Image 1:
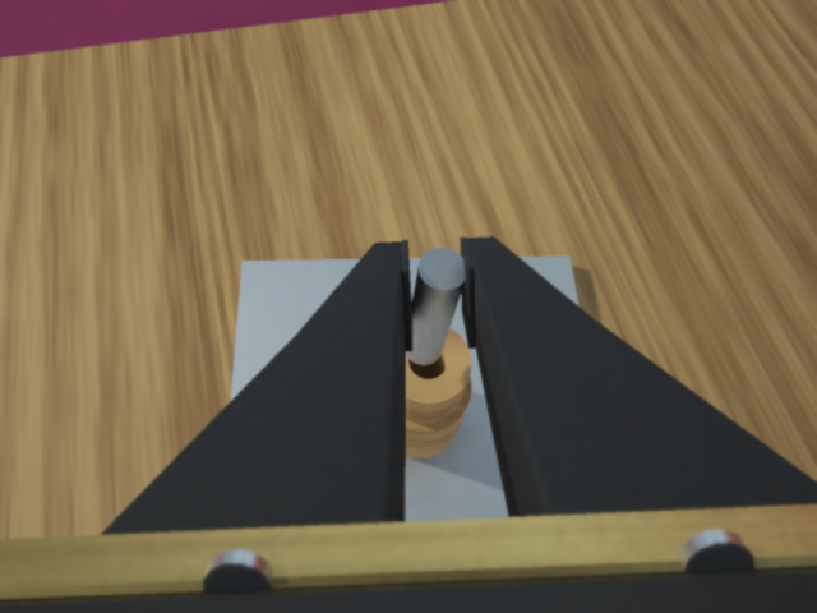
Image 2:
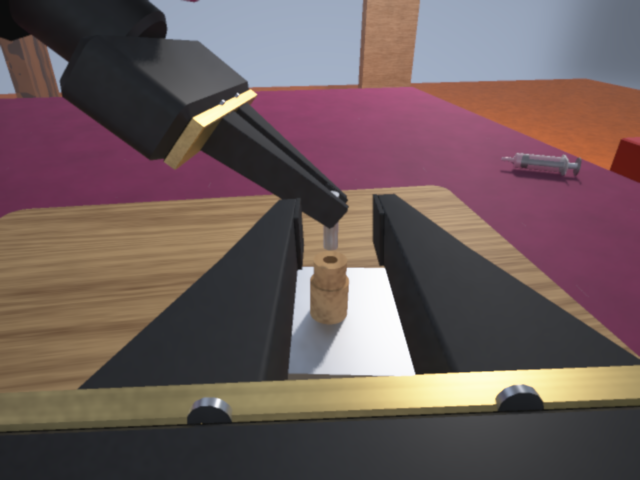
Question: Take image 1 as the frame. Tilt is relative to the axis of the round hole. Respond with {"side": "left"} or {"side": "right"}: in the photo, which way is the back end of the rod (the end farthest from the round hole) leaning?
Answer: {"side": "right"}

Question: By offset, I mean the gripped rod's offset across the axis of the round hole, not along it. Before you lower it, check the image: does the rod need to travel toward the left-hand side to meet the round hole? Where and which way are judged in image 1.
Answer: No

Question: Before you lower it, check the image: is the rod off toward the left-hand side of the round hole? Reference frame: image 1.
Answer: Yes

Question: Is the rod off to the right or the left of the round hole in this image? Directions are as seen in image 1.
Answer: The left
